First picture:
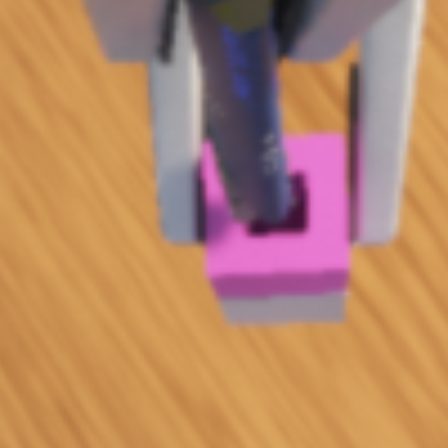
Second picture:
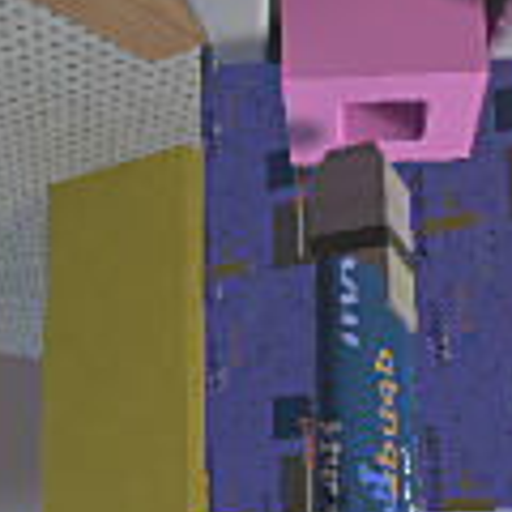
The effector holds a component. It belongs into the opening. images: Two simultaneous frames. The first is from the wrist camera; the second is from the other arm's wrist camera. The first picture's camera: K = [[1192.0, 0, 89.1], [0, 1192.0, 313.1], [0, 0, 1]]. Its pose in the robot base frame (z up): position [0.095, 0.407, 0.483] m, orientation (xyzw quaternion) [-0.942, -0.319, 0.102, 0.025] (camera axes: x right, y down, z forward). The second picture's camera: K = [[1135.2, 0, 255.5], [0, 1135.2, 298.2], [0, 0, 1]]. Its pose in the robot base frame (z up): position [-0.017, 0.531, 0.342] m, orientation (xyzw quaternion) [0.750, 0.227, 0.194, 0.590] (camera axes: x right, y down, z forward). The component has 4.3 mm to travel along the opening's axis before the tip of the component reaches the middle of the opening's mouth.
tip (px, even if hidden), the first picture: [255, 197]
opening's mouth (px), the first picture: [275, 204]
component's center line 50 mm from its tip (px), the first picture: [230, 38]
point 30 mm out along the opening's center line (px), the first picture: [267, 143]
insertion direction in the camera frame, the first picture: [0.19, 0.19, 0.96]
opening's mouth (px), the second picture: [381, 122]
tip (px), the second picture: [358, 156]
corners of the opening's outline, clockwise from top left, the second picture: [336, 103], [430, 99], [424, 139], [337, 143]
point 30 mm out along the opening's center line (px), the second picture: [393, 368]
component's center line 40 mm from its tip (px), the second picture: [370, 493]
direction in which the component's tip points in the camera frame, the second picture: [0.01, -0.92, 0.40]
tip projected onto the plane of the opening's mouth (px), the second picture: [357, 123]
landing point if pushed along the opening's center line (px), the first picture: [257, 205]
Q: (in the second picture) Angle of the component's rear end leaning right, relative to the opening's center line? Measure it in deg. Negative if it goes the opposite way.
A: 0
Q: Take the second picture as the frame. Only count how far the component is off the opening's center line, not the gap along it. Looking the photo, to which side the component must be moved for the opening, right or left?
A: Right
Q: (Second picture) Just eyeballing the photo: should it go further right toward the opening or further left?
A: It should go further right.
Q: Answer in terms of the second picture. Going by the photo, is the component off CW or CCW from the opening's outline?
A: It's off 19° CCW.
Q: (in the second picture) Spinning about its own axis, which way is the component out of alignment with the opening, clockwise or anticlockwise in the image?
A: It's out anticlockwise.
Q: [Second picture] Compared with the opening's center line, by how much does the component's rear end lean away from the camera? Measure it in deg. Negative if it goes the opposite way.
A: -6
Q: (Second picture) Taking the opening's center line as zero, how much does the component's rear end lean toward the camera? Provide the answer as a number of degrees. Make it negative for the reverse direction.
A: 6
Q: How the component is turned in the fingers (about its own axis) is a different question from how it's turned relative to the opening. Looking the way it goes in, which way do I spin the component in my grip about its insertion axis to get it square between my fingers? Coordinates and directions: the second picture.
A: Clockwise
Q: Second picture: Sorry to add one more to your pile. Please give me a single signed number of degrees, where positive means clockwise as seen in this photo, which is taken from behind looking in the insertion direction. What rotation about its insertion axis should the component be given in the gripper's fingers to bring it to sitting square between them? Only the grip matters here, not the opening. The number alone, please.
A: 18
